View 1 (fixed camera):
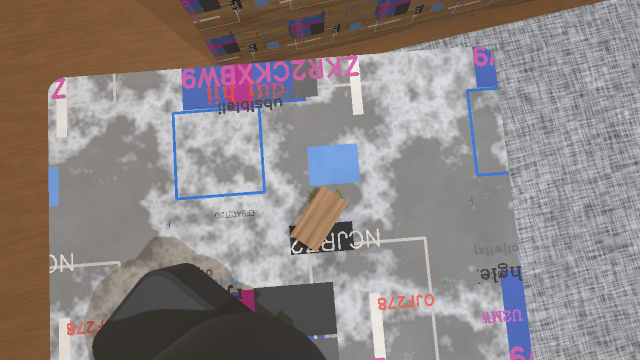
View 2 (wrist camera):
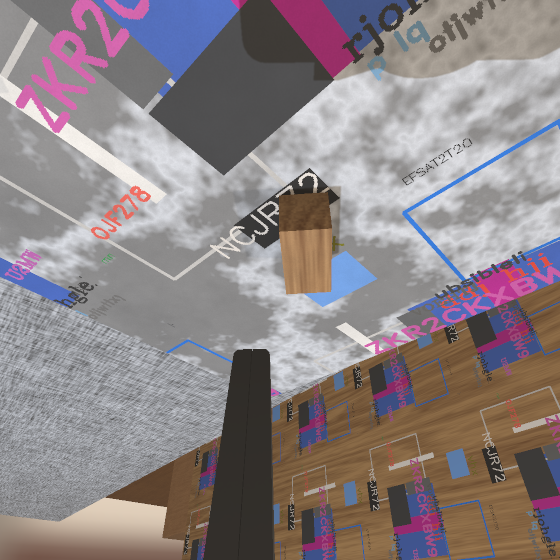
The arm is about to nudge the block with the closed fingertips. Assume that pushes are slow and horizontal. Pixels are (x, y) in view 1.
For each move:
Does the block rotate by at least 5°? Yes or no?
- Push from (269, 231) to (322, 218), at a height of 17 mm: Yes
